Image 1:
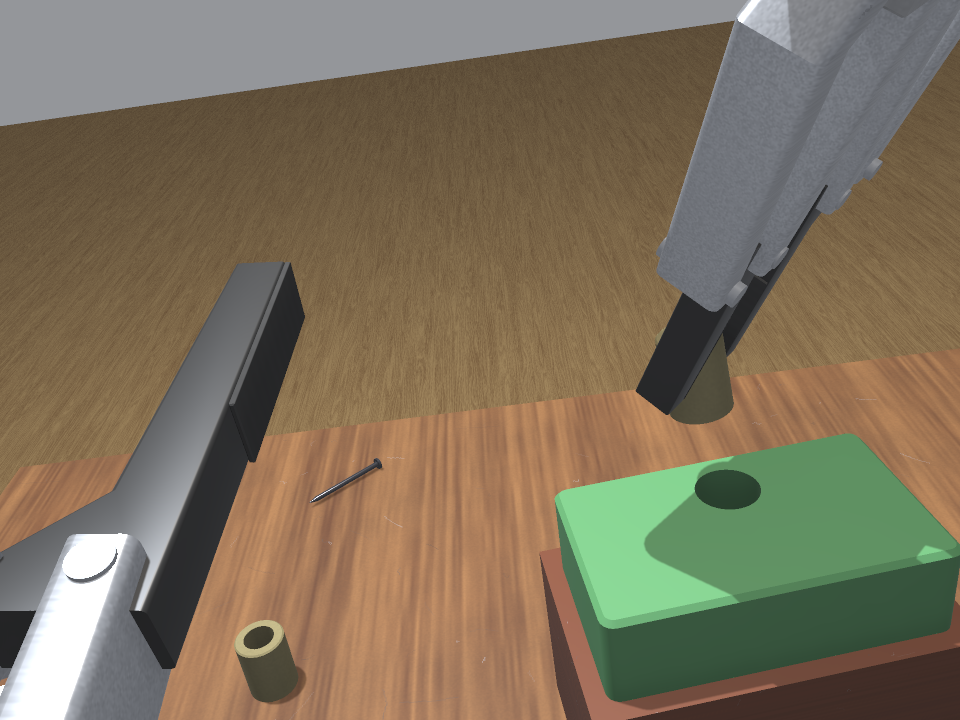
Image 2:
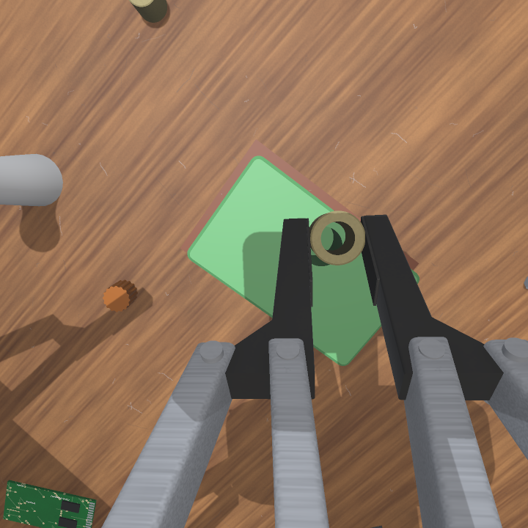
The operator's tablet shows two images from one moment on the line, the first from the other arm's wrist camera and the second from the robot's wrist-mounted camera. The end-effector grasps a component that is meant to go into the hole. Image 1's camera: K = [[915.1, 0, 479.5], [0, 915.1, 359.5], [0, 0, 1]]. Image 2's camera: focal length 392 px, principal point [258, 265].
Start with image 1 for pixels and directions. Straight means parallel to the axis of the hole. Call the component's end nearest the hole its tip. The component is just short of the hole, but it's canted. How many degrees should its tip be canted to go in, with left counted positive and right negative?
+7.5°
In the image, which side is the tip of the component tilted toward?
Right
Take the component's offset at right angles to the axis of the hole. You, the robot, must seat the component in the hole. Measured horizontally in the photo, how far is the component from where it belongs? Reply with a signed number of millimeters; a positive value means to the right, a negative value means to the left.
-5.9 mm
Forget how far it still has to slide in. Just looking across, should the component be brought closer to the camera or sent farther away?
closer
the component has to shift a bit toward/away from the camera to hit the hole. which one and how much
toward, 3.8 mm
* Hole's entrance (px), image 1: [727, 489]
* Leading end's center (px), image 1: [700, 406]
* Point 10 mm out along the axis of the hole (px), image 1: [727, 455]
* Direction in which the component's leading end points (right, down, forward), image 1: [0.26, 0.86, 0.43]
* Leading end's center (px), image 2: [331, 236]
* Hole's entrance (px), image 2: [322, 246]
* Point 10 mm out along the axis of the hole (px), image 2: [325, 251]
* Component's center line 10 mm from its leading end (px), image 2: [334, 237]
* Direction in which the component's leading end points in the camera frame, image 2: [0.09, -0.10, 0.99]
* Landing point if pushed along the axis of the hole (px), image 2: [322, 228]
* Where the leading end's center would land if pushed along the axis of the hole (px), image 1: [702, 478]
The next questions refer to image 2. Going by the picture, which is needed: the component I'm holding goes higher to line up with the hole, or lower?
lower
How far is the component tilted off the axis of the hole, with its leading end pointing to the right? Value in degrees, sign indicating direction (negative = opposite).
+3.3
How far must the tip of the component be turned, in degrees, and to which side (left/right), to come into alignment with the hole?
3.3 degrees, left
